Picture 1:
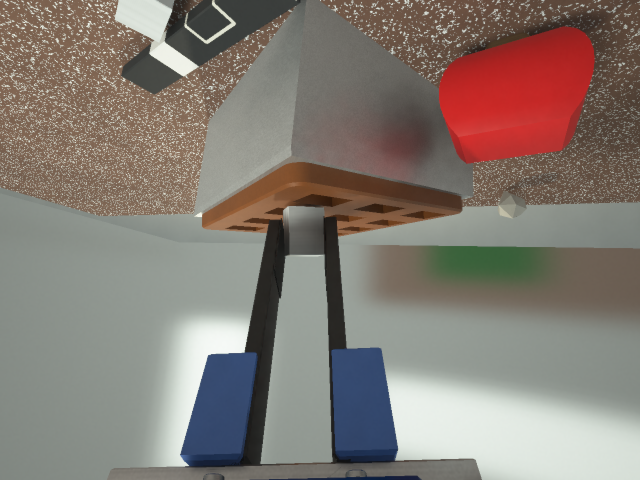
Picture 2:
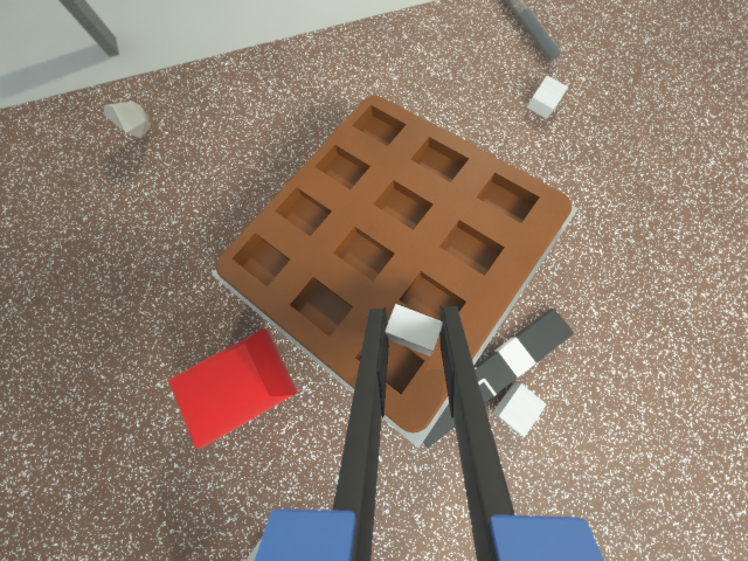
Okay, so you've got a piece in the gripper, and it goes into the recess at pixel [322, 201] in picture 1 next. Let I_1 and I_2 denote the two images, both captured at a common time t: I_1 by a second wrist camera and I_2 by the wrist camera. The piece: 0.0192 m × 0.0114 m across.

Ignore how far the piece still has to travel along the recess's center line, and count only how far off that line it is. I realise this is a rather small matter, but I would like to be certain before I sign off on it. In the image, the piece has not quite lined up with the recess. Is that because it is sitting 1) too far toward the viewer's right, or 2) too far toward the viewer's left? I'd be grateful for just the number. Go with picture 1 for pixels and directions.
2
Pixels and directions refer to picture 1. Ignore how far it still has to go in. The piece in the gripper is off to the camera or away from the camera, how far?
Away from the camera, 10.4 mm.
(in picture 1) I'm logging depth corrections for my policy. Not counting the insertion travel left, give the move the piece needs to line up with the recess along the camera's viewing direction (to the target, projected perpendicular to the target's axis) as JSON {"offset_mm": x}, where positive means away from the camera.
{"offset_mm": -10.4}
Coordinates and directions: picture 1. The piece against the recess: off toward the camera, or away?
away
